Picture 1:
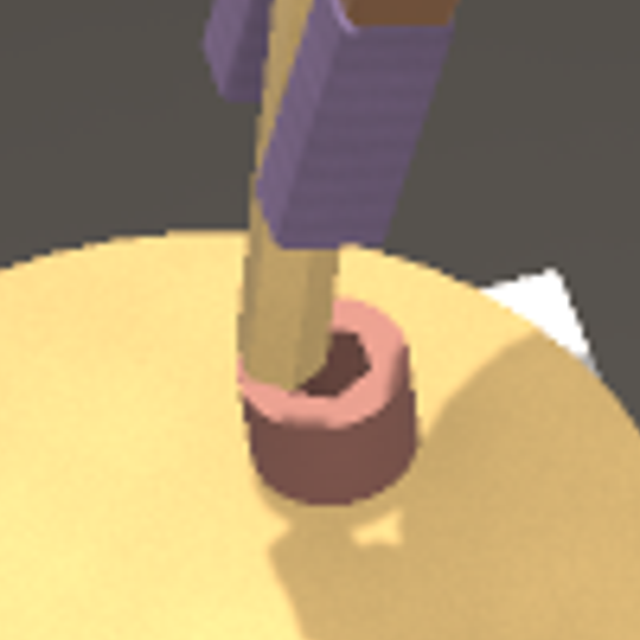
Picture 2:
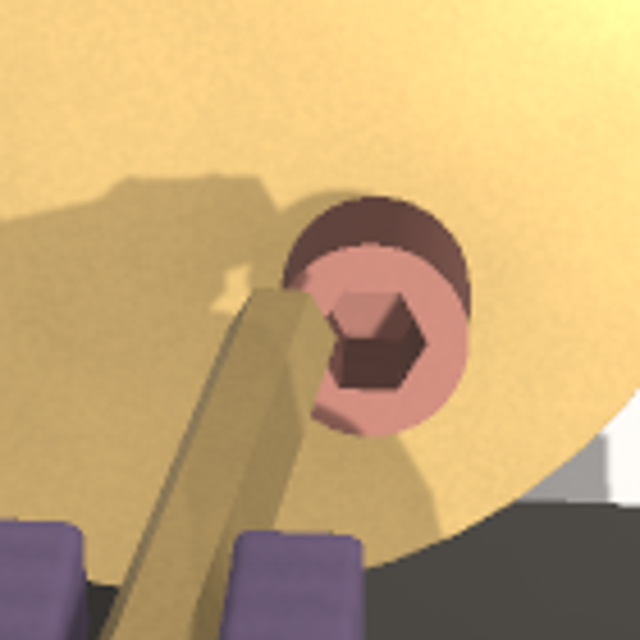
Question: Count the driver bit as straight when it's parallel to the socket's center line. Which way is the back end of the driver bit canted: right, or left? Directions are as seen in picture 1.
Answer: It's canted right.
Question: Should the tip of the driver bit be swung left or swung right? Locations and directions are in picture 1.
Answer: It should be swung right.
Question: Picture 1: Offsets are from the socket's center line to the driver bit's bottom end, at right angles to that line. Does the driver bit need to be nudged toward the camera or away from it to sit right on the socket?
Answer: Away from it
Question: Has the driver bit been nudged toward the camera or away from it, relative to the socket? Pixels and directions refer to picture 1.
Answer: Toward it
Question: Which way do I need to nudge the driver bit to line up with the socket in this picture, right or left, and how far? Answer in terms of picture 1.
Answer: Right, 3.6 mm
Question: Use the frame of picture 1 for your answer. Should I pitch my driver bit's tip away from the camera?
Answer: No.
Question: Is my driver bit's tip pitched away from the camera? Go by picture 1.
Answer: Yes.
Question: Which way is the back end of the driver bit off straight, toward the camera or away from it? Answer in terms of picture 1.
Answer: Toward the camera, by 5°.
